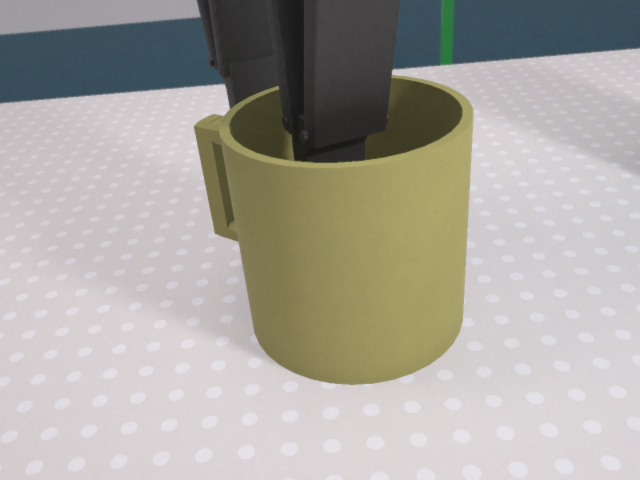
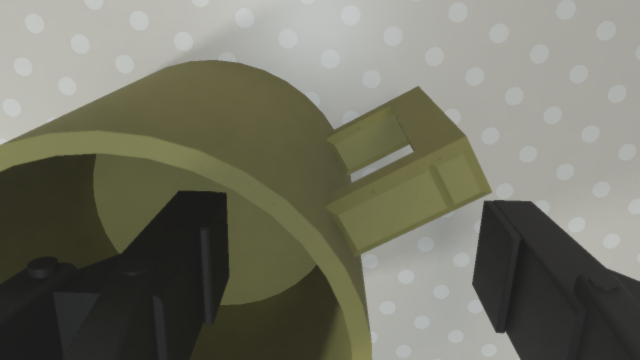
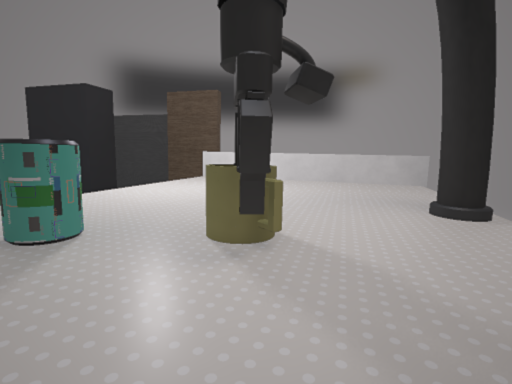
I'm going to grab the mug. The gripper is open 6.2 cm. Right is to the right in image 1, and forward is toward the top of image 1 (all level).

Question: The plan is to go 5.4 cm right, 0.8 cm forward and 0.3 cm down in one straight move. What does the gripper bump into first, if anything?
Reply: The mug
